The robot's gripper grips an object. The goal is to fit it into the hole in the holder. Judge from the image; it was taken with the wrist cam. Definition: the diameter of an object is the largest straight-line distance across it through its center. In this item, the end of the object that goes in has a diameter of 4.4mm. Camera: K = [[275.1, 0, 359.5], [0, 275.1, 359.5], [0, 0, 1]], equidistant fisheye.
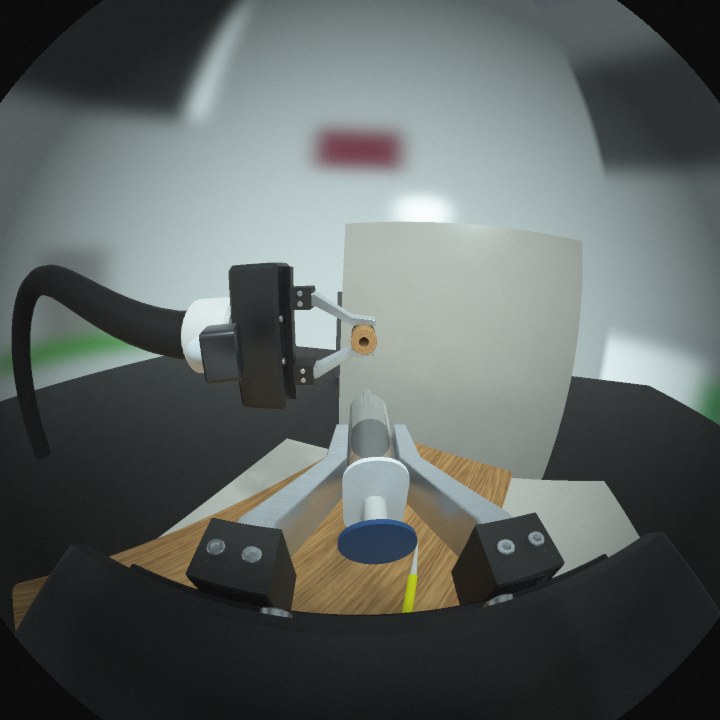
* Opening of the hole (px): (363, 341)
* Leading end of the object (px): (366, 391)
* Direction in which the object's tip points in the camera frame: [-0.01, -0.32, 0.95]

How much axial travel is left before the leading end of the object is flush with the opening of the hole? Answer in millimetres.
Can't tell exactly at this size: about 58 to 80 mm. A closer look would settle it.
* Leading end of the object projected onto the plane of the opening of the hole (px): (363, 351)

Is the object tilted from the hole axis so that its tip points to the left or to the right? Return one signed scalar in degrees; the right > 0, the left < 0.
0

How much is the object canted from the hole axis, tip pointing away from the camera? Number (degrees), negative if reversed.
0

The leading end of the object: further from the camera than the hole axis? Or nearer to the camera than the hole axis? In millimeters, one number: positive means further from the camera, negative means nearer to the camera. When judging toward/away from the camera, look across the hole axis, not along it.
7.5

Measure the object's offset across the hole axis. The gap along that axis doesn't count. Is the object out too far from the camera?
Yes
